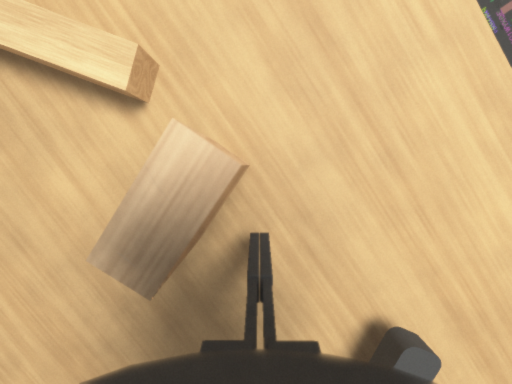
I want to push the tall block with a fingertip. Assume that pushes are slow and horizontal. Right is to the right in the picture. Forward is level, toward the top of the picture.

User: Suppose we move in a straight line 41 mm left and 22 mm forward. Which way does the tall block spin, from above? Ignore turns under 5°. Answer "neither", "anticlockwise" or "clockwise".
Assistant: clockwise

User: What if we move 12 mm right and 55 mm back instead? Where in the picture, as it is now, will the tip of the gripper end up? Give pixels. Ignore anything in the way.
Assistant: [279, 334]

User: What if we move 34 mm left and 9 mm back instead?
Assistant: [198, 257]
